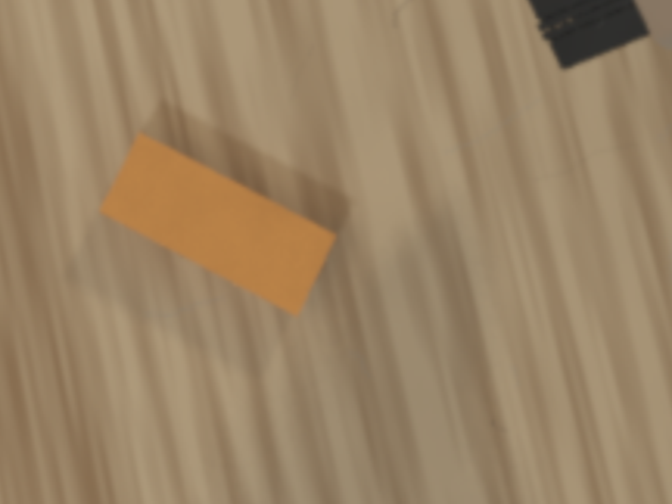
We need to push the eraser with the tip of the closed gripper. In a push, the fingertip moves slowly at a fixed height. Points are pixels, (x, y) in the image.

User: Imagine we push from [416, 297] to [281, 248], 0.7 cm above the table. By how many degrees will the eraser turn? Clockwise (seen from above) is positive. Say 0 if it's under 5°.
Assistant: 0
